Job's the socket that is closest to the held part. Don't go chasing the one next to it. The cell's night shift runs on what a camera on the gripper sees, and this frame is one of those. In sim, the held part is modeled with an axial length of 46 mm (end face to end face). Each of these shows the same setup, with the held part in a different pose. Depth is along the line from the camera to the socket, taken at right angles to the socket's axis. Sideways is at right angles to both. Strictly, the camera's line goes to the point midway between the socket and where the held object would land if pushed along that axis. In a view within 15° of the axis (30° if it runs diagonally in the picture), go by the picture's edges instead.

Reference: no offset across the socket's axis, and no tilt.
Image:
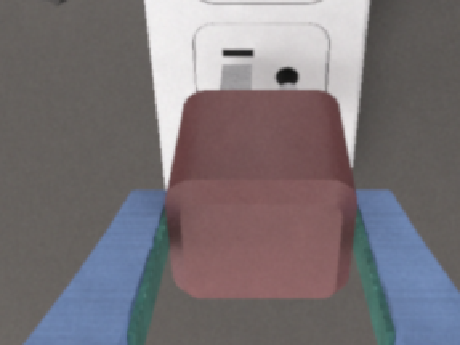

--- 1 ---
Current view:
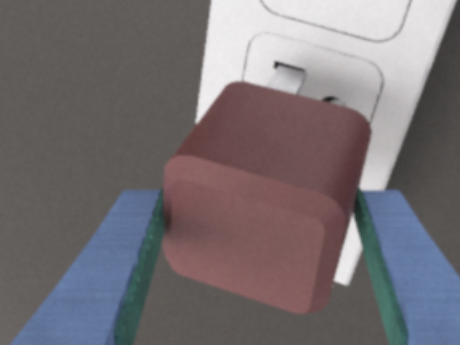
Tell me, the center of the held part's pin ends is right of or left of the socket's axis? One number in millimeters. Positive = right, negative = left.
+1

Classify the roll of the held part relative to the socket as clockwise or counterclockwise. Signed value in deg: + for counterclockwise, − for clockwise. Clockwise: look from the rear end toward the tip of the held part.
+4

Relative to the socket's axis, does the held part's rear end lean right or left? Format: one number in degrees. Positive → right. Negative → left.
-3

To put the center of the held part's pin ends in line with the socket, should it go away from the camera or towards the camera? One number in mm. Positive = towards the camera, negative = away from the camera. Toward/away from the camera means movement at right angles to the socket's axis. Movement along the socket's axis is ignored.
-1
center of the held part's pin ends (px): (311, 101)
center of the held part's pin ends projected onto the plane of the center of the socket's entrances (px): (313, 97)

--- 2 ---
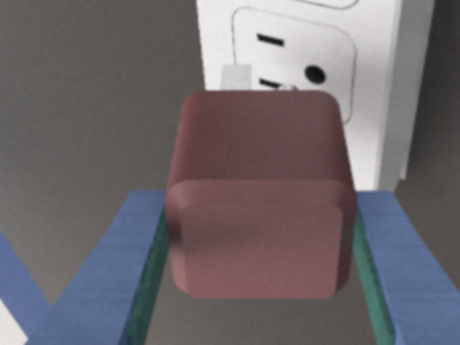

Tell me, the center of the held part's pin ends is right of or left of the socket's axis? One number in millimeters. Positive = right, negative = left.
-2

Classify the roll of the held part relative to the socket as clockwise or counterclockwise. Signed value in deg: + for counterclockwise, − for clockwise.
0

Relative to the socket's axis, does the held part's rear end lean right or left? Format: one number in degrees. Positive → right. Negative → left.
+20

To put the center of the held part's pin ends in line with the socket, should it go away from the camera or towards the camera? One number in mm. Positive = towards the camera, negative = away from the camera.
+1
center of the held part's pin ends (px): (261, 91)
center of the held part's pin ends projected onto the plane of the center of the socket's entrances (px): (281, 65)

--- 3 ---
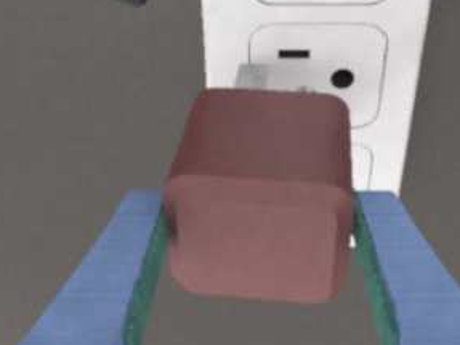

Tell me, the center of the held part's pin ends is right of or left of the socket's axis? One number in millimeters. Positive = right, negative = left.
-9

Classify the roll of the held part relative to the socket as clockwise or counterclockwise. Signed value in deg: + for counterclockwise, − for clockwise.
0

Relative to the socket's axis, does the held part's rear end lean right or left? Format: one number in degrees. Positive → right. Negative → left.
-6
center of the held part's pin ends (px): (278, 92)
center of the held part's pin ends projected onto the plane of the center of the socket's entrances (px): (277, 81)

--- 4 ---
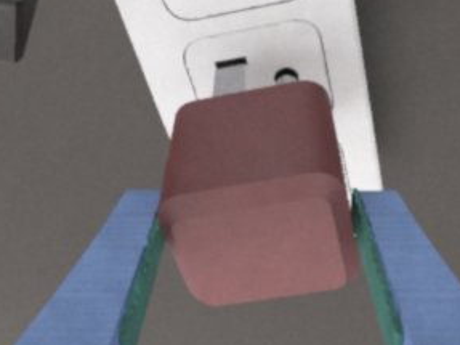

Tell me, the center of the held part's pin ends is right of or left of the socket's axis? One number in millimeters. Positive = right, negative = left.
0

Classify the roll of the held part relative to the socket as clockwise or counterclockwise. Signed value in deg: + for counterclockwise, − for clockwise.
0

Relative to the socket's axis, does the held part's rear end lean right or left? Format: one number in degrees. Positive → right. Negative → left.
0

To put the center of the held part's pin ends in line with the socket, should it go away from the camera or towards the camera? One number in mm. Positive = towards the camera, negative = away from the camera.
0
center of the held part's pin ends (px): (260, 88)
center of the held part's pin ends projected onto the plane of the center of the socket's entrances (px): (260, 82)

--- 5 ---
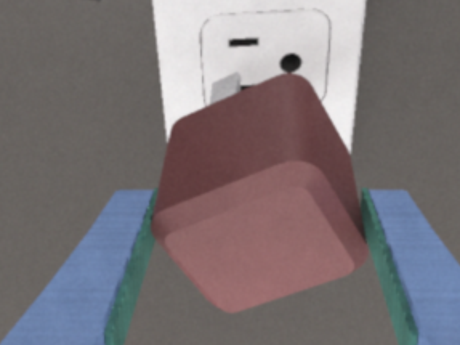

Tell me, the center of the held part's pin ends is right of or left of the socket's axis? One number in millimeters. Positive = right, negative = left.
-3

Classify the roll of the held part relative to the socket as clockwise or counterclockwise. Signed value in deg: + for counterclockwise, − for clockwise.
+27

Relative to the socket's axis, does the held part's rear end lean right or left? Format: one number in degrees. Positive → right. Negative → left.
-7

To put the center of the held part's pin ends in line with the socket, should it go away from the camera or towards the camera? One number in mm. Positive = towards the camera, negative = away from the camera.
-1
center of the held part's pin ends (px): (261, 91)
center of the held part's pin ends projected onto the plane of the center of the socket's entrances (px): (255, 65)

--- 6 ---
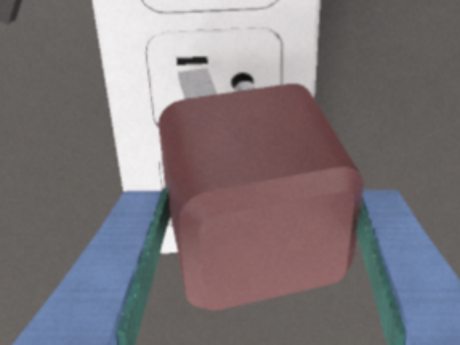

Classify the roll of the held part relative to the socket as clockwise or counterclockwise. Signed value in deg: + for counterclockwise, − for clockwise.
0

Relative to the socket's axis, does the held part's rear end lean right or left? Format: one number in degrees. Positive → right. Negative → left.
+10

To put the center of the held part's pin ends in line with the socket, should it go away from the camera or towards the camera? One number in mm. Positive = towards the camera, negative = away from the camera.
-2
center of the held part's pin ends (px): (217, 93)
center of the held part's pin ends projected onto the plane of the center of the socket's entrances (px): (216, 77)

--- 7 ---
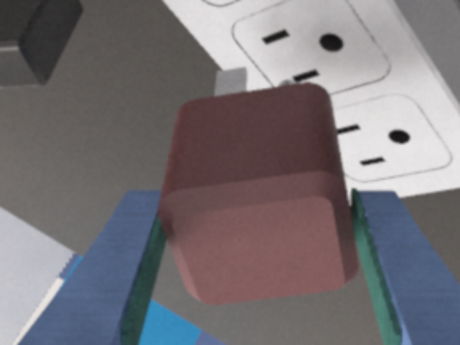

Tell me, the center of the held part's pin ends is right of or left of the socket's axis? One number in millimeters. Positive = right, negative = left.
-7

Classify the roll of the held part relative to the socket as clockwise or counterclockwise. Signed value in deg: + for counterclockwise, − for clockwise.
-24

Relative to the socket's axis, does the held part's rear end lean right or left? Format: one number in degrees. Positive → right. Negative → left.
+12

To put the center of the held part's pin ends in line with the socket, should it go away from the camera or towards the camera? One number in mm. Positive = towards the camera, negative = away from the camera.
+6
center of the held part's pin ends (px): (261, 91)
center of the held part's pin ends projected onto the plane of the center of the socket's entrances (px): (275, 57)
